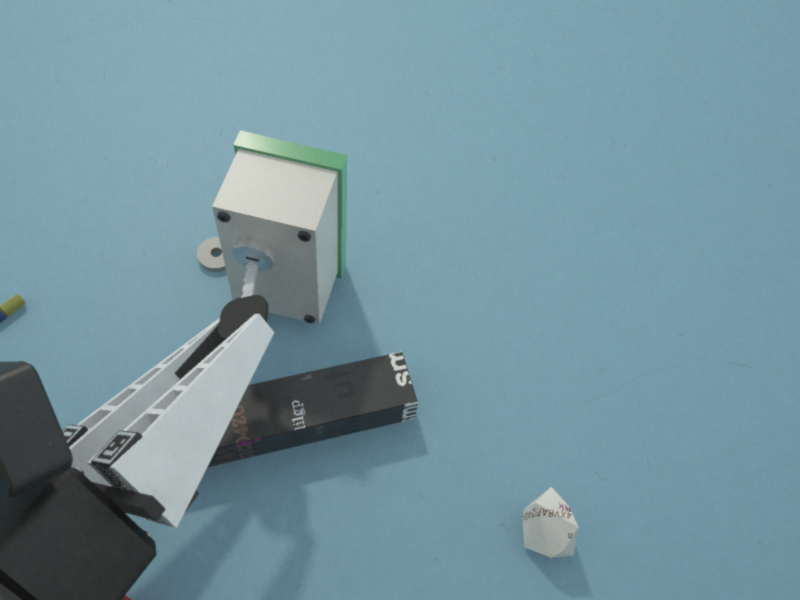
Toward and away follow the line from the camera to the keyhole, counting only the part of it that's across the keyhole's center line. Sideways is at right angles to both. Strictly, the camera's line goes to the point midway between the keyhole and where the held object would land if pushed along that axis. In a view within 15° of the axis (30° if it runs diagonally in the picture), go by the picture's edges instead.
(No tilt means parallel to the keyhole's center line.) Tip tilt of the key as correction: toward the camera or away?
As correction, the tip should be tilted 12° toward the camera.
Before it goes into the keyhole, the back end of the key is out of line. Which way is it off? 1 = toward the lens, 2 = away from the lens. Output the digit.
1
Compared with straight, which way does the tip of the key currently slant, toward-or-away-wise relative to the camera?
Away from the camera
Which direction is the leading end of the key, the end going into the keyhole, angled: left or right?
left
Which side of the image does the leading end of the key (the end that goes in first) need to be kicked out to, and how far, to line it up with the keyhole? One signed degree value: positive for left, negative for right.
-10°
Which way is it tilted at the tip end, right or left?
left
